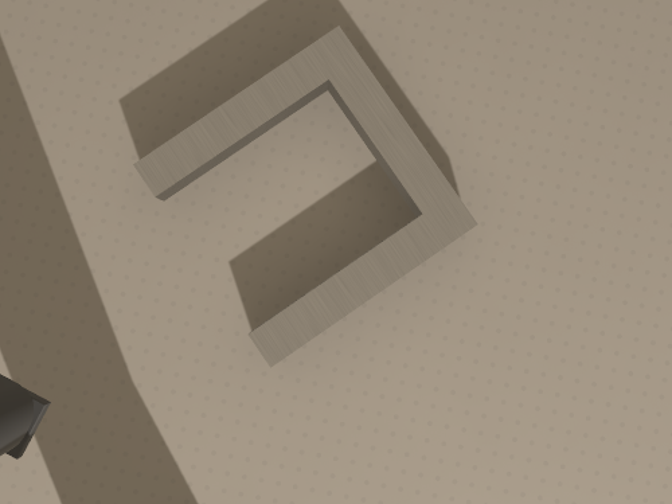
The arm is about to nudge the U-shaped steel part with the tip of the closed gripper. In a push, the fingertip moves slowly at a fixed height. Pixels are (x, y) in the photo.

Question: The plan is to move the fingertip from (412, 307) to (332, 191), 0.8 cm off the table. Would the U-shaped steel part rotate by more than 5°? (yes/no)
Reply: no
